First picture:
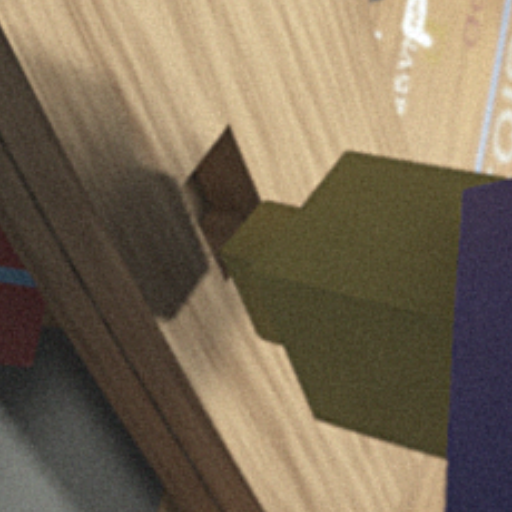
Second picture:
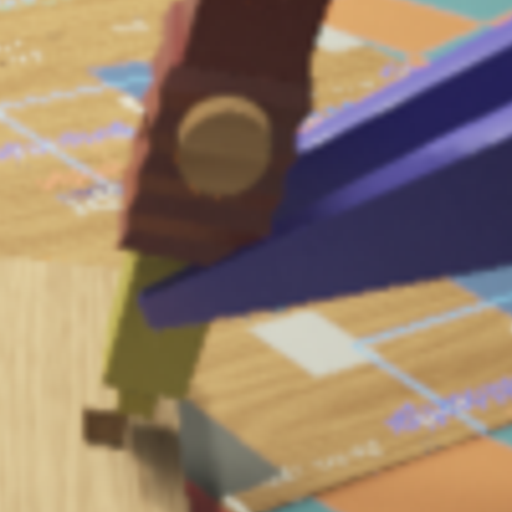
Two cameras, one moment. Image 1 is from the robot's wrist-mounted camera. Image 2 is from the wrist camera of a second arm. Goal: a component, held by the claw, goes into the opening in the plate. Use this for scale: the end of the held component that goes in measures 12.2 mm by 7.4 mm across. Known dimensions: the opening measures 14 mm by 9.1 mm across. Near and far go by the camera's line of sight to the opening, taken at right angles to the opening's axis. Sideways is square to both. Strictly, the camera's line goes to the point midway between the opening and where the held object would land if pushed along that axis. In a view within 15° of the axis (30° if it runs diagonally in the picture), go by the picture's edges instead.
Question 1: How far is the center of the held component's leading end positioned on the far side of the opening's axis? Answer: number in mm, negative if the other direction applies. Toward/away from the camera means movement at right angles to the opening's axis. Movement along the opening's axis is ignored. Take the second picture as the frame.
3.9

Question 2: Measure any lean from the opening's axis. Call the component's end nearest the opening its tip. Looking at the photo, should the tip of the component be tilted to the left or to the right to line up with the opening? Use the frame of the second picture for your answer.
To the right.

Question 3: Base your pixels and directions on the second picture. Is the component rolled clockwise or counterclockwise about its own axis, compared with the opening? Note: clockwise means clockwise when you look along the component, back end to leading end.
clockwise

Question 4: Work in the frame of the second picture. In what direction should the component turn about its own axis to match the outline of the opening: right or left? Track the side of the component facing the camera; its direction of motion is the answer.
right

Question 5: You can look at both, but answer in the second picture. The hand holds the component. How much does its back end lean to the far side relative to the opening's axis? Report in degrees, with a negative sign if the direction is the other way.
-1.6

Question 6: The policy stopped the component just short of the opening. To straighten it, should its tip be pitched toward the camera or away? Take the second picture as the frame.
Its tip should be pitched toward the camera.
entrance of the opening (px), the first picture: (227, 204)
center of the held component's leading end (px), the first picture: (259, 269)
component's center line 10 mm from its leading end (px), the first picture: (345, 292)
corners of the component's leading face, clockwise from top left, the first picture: (261, 201), (295, 286), (256, 335), (219, 251)
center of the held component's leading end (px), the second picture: (133, 399)
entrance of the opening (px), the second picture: (106, 428)
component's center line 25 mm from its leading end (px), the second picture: (167, 287)
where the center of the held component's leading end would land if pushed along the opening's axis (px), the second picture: (128, 421)
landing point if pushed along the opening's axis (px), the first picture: (215, 259)

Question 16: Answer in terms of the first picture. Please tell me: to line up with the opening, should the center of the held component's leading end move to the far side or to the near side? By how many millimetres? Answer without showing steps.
0.0 mm
